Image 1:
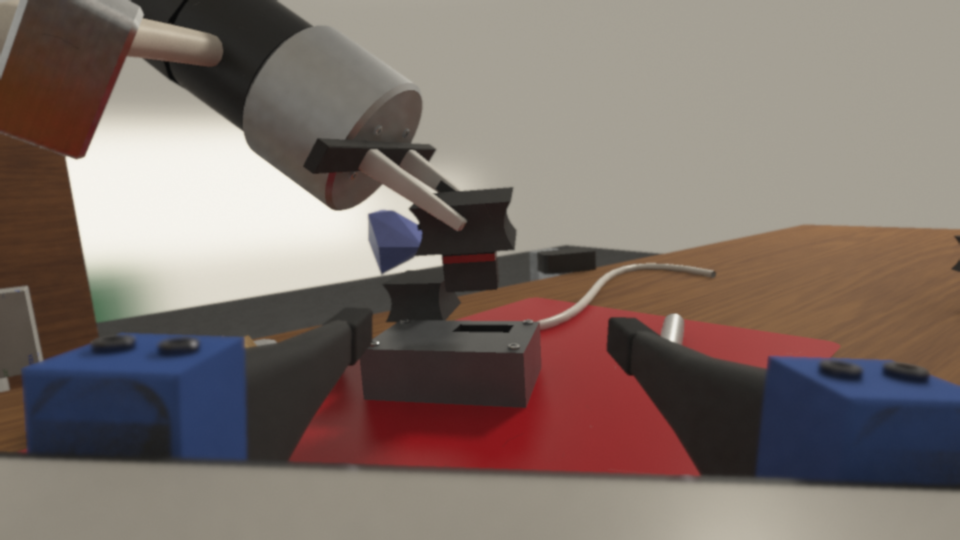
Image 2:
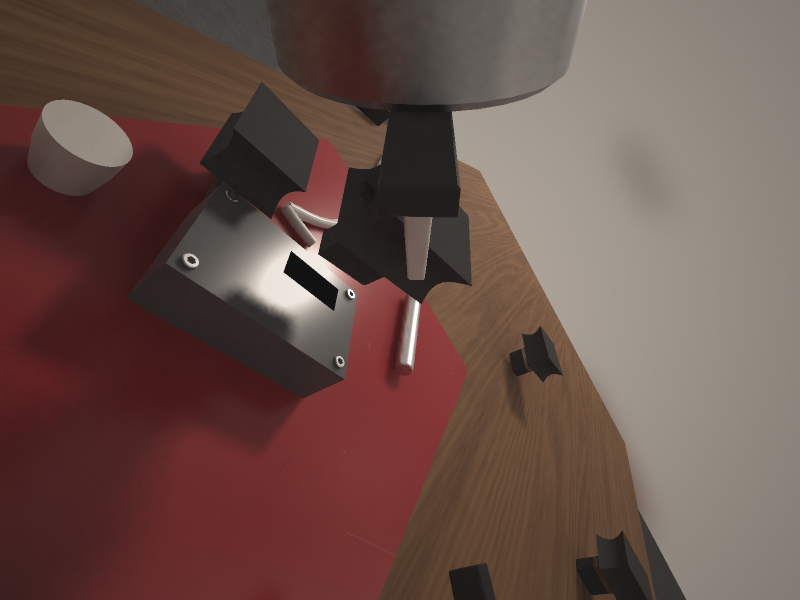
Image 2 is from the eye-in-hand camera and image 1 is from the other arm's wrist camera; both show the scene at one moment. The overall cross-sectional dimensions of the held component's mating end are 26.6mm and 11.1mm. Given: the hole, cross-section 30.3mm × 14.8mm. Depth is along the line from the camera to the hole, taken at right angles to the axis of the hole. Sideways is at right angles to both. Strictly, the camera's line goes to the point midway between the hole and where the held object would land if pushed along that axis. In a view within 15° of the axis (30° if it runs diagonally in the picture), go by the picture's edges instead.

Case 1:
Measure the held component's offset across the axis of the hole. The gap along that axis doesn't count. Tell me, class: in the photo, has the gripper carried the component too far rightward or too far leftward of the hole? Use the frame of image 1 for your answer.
It has carried it too far leftward.
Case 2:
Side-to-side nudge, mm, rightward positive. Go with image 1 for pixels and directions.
4.1 mm
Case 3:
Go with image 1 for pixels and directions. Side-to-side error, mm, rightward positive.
-4.1 mm
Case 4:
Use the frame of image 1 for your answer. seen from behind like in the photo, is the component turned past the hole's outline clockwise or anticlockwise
anticlockwise
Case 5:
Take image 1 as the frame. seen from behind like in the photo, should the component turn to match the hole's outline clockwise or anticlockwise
clockwise
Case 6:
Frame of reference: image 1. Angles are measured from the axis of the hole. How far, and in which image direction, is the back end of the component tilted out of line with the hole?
2° to the left
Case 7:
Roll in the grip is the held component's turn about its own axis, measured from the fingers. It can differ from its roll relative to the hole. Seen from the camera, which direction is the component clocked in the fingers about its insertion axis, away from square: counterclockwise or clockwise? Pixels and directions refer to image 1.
counterclockwise
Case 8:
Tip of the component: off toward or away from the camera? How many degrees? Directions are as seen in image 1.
Away, 9°
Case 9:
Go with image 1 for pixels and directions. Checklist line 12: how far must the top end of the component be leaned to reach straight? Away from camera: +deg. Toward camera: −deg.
9°
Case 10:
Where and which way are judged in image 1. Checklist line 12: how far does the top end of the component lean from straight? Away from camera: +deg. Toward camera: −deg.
-9°
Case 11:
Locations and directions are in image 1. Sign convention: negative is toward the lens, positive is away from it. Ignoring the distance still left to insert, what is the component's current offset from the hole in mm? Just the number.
-3.5
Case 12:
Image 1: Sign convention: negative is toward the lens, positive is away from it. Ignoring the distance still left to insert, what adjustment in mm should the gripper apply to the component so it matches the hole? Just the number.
3.5
